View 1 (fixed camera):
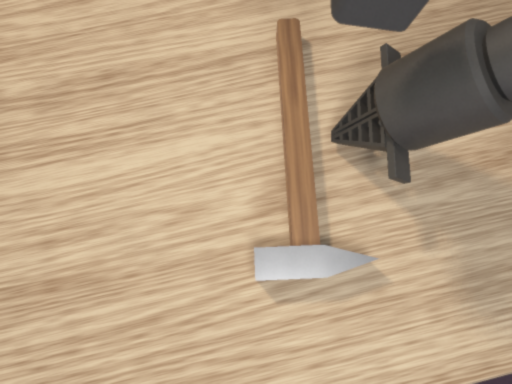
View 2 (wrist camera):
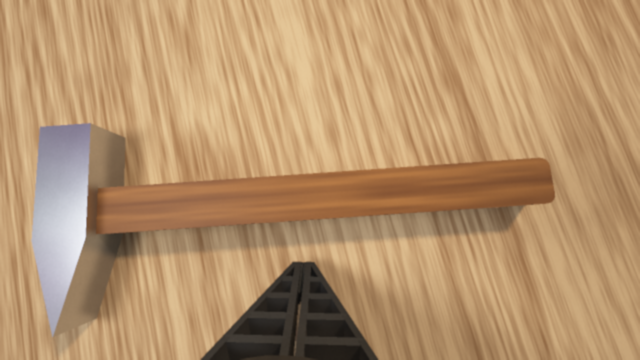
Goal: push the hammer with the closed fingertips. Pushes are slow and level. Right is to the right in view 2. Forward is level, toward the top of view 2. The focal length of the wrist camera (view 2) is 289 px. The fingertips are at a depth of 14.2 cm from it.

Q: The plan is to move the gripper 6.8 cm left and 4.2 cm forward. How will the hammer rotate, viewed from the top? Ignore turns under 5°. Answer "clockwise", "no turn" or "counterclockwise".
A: counterclockwise

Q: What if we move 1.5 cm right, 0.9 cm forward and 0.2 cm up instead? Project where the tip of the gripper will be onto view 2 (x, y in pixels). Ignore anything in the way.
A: (334, 248)
